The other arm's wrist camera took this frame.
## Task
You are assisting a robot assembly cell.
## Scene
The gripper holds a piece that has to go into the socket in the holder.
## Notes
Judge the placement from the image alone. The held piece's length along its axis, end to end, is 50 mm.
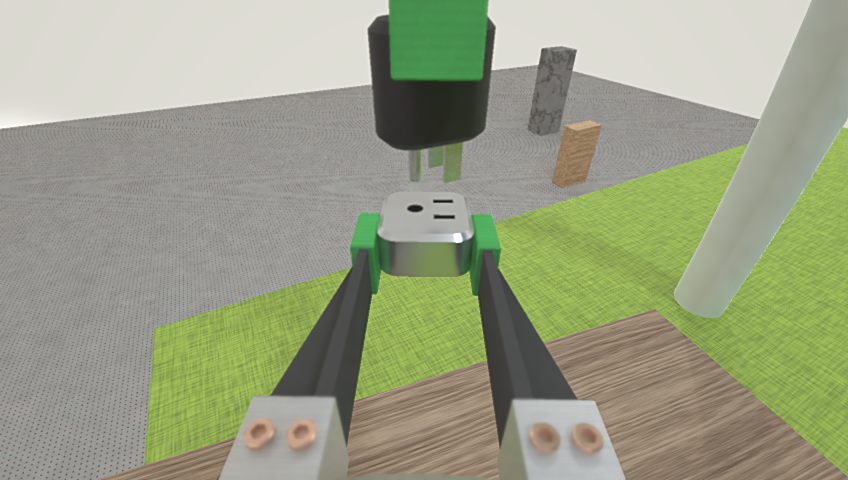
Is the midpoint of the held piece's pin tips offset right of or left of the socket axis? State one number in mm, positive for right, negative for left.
0
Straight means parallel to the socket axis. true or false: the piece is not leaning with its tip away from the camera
false
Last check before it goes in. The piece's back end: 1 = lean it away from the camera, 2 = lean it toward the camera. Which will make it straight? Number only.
1
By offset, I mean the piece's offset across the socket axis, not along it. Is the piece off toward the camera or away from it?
toward
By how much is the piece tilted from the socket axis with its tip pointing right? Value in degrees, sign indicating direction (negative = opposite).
0.4
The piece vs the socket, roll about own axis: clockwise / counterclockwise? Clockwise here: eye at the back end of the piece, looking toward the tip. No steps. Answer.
Counterclockwise
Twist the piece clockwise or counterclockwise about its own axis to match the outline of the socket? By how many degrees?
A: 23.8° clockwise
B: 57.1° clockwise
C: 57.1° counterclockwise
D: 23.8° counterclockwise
A
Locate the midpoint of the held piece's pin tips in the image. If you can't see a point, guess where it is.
[430, 176]
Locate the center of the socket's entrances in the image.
[430, 208]
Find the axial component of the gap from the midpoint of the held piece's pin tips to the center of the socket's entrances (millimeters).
14
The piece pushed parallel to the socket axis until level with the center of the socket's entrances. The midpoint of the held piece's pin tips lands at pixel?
[430, 210]
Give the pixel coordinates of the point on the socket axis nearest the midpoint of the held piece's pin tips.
[431, 174]
